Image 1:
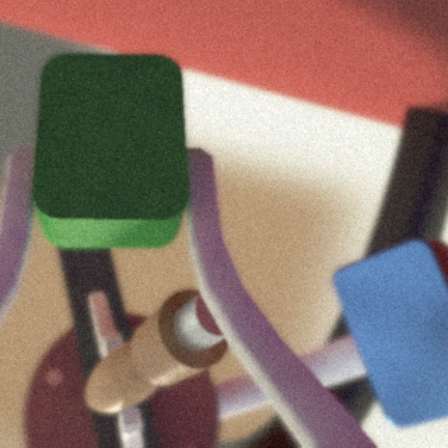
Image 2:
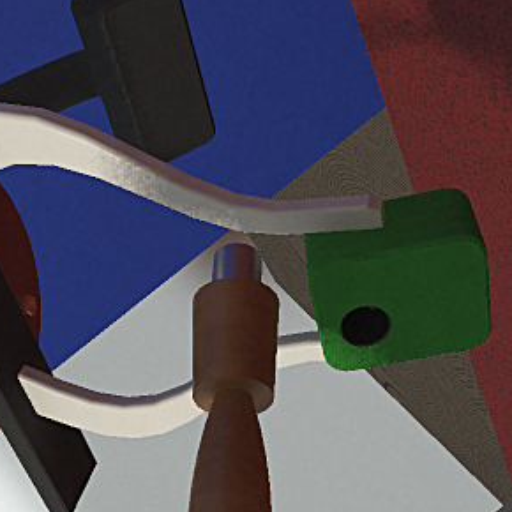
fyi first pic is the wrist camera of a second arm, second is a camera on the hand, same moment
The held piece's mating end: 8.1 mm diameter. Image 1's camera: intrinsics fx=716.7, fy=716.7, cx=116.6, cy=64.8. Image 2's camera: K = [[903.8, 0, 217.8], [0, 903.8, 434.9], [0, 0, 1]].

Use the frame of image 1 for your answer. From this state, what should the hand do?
Swing the held piece's rear end 15° to the right and 9° further from the camera, pivoting on its leading end. Move the held piece 23.7 mm to the left and 13.6 mm further from the camera. Then push it straight in.
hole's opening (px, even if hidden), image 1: [98, 202]
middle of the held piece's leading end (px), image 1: [216, 312]
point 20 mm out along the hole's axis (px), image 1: [99, 236]
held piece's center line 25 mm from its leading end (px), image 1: [163, 349]
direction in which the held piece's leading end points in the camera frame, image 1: [0.30, -0.56, -0.77]
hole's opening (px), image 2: [365, 326]
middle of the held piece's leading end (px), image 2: [237, 258]
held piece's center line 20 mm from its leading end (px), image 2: [234, 360]
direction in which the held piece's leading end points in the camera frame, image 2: [0.03, -0.88, 0.47]
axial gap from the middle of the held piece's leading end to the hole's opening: 1.3 mm
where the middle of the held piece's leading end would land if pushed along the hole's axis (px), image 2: [237, 253]
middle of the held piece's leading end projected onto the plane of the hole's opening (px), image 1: [217, 310]
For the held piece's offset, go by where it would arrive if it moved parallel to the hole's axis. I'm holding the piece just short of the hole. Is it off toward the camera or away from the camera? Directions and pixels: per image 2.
It's off toward the camera.
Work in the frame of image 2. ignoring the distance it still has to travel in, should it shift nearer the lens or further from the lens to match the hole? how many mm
further from the lens, 17.8 mm
